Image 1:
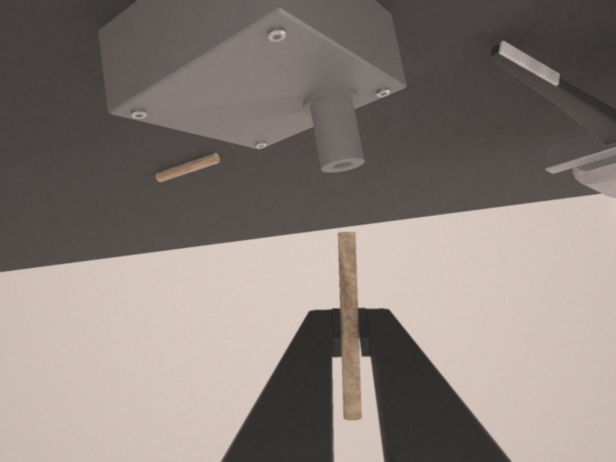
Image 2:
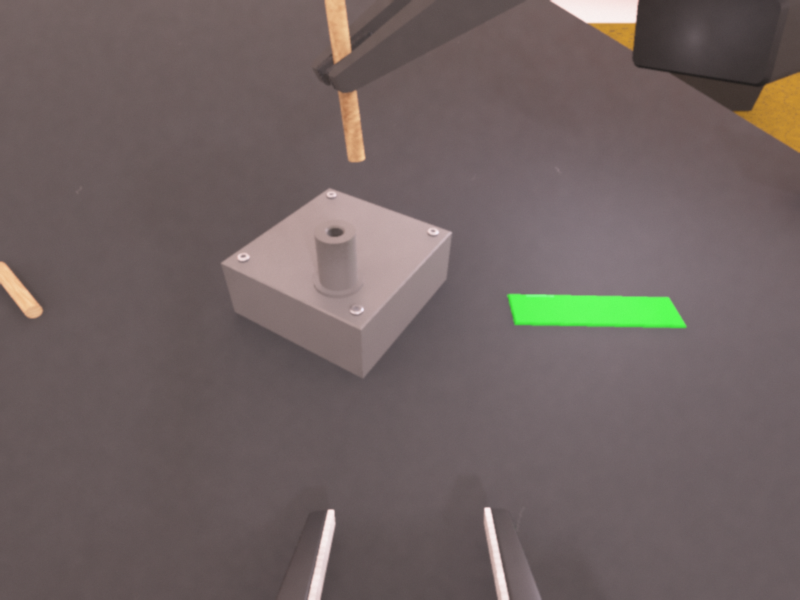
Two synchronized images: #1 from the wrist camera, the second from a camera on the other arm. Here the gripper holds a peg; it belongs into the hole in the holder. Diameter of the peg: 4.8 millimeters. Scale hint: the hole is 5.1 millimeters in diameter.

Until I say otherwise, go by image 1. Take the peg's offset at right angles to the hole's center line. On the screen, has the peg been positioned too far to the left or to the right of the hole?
It has been positioned too far to the left.
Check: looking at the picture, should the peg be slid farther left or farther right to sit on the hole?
Farther right
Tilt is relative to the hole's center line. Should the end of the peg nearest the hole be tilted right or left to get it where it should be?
left
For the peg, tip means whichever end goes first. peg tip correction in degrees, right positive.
-8.7
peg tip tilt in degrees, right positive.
8.7
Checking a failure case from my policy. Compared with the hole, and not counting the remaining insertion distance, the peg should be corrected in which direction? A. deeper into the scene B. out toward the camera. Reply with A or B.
A
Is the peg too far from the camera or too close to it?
Too close to the camera, by 9.3 mm.
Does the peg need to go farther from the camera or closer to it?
Farther from the camera, by 9.3 mm.
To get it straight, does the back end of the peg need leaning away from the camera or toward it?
Toward the camera
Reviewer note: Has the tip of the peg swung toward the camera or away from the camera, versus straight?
The tip has swung 2.2° toward the camera.
